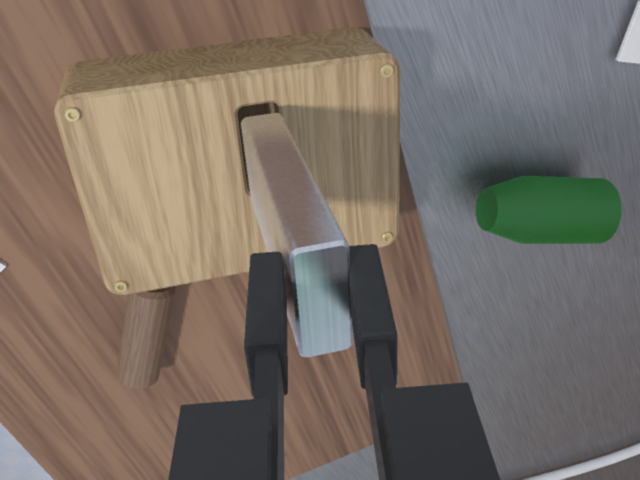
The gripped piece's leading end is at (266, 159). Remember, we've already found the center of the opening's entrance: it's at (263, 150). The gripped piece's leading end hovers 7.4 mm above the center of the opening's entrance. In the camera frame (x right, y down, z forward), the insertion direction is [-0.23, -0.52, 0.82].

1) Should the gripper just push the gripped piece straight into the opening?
Yes. It's lined up and straight, so guide it straight in.
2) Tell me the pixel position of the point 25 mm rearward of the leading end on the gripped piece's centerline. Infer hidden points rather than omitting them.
(280, 195)
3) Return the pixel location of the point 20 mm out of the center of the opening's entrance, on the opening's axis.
(273, 176)
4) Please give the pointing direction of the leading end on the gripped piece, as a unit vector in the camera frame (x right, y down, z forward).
[-0.23, -0.52, 0.82]
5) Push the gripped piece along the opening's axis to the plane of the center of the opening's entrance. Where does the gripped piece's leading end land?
(262, 150)
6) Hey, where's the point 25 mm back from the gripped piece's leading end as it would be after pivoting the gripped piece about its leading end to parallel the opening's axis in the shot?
(280, 195)
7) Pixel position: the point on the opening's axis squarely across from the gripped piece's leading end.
(266, 159)
